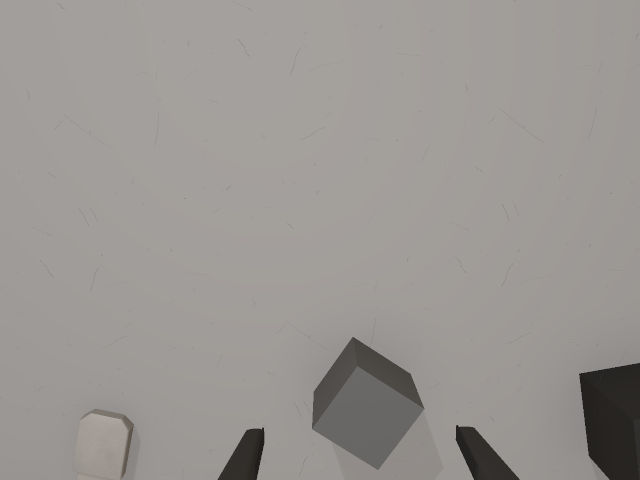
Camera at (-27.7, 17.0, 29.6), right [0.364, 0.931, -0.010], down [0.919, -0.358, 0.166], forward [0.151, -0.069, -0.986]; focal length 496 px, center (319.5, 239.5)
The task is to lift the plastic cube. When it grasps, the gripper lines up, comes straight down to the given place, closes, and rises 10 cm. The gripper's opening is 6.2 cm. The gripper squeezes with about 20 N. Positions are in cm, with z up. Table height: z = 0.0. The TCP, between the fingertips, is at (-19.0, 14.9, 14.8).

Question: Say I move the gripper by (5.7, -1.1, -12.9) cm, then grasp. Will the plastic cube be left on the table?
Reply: No.
